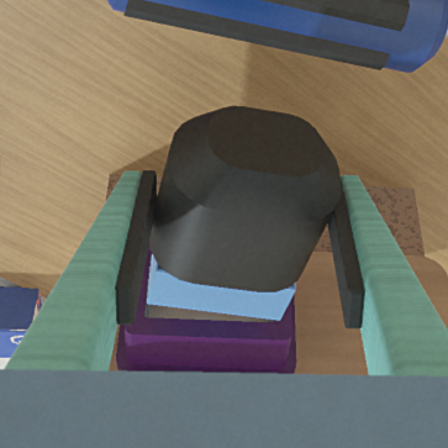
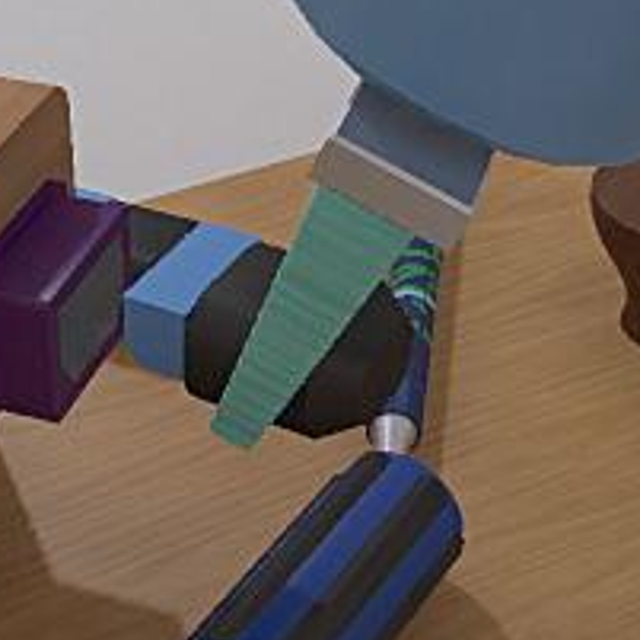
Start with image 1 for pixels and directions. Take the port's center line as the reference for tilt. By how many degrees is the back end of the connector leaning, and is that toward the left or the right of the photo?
9°, toward the right.

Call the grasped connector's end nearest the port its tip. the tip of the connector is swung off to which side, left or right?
left

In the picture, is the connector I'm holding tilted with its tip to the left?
Yes

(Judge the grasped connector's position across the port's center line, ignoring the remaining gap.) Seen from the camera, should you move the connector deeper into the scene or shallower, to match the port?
Deeper

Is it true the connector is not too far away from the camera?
Yes

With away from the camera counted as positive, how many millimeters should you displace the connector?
6 mm

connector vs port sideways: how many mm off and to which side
1 mm, right

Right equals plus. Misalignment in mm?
1 mm

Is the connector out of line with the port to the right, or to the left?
right
